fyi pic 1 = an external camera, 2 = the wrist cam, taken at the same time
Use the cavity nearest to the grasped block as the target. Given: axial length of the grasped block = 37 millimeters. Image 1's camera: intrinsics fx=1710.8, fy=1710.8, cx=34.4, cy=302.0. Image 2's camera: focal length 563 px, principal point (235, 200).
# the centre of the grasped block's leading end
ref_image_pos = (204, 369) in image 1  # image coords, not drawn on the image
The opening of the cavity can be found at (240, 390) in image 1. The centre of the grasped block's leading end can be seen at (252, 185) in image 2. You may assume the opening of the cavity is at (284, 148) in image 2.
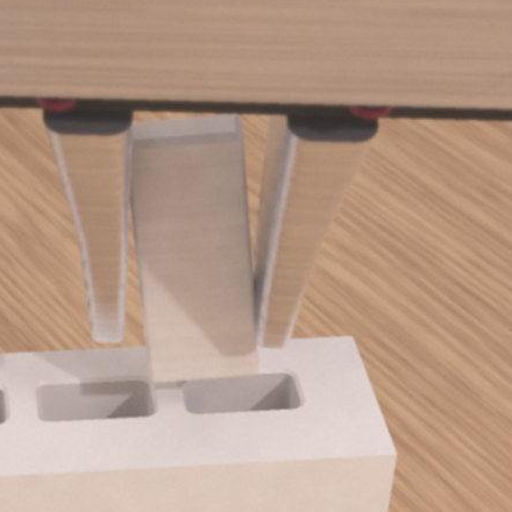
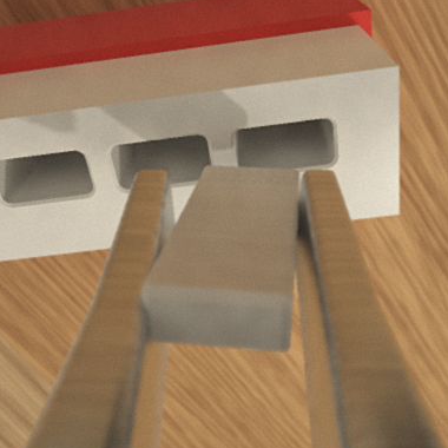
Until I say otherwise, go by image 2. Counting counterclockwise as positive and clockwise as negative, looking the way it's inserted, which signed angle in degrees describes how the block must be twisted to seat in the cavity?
8°
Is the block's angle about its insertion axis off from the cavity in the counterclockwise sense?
No.
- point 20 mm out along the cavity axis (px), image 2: (296, 206)
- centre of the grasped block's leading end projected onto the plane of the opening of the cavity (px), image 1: (201, 405)
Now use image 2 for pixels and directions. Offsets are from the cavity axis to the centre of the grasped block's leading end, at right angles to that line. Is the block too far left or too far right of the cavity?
left
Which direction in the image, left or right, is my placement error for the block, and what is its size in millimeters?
Left, 6.0 mm
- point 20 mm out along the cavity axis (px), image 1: (250, 275)
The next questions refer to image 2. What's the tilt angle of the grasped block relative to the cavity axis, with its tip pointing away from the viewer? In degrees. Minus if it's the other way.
6
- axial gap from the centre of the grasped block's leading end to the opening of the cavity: 6.5 mm
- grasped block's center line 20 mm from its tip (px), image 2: (236, 244)
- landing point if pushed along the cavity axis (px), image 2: (251, 168)
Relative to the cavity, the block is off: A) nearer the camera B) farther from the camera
B
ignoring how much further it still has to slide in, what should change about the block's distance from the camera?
make it closer
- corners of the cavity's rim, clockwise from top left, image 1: (178, 375), (291, 369), (303, 406), (187, 412)
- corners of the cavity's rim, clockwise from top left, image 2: (232, 131), (333, 118), (336, 164), (239, 176)
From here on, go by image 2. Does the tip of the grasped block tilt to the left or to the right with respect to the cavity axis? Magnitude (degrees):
7° right
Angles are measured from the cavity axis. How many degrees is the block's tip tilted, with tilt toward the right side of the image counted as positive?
7°
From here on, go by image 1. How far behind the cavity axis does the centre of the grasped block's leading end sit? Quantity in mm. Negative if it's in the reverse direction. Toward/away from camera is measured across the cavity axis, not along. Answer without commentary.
-4.1
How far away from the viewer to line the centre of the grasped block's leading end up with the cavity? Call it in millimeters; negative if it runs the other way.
4.1
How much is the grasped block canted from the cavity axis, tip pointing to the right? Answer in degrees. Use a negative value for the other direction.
8
